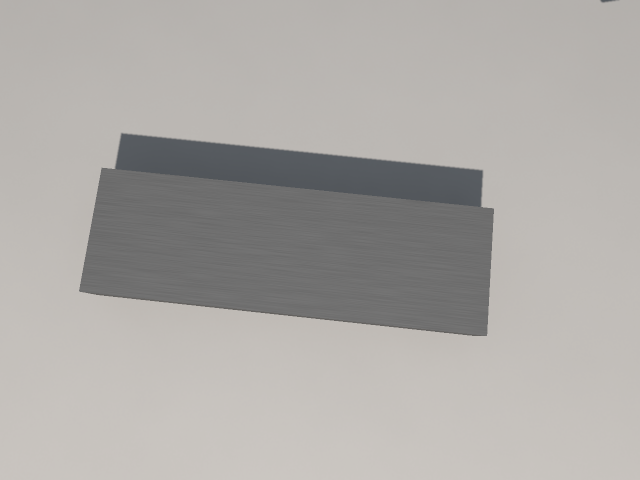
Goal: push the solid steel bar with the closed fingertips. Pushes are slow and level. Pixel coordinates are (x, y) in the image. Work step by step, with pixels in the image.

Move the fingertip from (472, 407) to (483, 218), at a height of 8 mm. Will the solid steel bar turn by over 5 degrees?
Center of mass: (290, 253)
Looking along the push, its line passes 64 mm right of the center of mass.
Pushing on the right turns it counterclockwise.
Answer: Yes.
